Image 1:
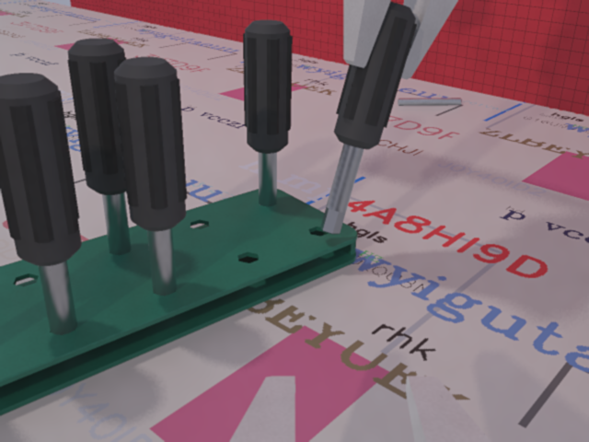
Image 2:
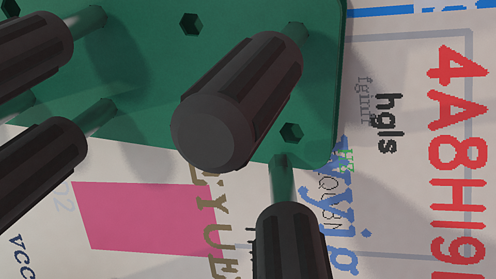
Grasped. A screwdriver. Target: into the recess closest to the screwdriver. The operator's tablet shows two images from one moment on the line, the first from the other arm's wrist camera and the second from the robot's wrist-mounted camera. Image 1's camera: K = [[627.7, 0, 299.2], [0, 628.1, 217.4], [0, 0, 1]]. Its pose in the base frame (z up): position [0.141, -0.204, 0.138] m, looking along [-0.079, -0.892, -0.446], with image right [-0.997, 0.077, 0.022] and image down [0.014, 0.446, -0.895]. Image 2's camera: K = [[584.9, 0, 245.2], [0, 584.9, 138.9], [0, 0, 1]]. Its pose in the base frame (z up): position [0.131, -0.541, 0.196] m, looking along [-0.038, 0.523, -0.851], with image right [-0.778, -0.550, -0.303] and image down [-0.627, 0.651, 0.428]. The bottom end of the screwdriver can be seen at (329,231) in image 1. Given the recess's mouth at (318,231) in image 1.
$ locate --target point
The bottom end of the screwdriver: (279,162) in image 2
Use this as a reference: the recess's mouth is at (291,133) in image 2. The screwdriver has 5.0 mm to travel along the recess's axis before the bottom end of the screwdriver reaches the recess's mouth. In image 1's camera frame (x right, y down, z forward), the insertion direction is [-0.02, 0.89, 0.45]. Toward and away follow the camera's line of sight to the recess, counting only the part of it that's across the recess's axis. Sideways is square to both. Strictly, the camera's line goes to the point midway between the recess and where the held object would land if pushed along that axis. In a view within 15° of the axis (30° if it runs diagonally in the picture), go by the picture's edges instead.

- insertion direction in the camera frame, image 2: [0.30, -0.43, 0.85]
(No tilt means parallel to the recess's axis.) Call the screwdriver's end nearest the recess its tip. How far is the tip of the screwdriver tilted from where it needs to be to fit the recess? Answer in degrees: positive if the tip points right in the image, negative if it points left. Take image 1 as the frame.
-13°
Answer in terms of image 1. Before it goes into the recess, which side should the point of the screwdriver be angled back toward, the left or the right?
It should be angled back toward the right.
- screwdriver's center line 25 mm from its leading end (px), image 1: (346,173)
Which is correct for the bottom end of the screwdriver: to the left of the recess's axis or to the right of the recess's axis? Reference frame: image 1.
right
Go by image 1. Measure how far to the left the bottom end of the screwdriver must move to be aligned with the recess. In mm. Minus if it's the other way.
+4.7
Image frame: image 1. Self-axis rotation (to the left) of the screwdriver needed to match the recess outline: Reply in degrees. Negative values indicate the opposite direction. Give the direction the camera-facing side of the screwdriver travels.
0
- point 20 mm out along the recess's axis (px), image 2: (277,158)
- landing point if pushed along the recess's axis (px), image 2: (283,156)
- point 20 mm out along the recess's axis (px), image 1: (320,188)
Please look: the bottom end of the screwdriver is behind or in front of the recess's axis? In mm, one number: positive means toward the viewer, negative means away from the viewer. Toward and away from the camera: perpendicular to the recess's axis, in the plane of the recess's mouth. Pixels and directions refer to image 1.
+9.2
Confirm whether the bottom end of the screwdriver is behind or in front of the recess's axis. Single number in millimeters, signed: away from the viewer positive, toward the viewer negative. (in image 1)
-9.2
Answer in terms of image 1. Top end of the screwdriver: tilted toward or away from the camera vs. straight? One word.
away
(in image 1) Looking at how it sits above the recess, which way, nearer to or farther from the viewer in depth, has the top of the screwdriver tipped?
Away from the viewer
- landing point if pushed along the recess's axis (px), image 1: (329,241)
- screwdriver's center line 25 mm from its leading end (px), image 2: (283,200)
